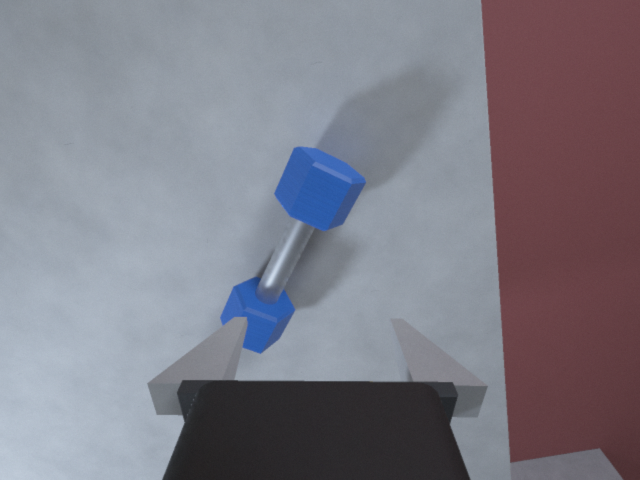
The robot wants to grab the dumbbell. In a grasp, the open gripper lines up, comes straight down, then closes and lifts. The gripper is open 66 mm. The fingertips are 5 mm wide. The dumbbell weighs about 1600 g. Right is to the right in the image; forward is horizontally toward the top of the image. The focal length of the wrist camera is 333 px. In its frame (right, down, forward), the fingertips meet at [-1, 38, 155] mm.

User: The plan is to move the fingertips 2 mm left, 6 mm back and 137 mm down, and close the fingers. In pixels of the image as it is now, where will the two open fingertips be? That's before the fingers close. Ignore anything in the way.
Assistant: [278, 218] and [356, 219]

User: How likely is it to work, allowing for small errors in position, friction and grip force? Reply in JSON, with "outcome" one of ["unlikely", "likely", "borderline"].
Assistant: {"outcome": "unlikely"}

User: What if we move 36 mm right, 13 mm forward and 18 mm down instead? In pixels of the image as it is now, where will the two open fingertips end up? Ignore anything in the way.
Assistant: [324, 275] and [458, 276]

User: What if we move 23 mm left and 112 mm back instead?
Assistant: [228, 466] and [335, 466]
